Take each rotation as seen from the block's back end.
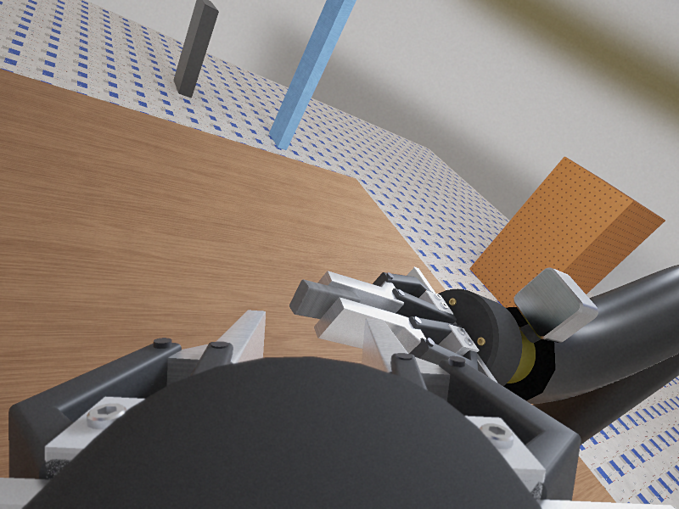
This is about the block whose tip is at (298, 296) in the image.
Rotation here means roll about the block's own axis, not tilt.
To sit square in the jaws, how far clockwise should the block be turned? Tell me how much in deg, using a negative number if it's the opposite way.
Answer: -15

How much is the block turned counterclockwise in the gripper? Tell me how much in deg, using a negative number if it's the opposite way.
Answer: -15
